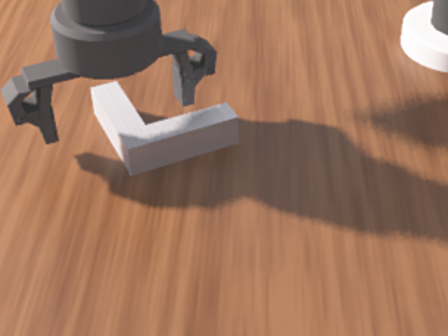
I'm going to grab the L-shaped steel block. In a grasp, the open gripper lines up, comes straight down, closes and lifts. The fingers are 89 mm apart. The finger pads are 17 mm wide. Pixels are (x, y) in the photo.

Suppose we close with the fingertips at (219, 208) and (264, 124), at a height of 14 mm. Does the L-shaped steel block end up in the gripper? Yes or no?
No
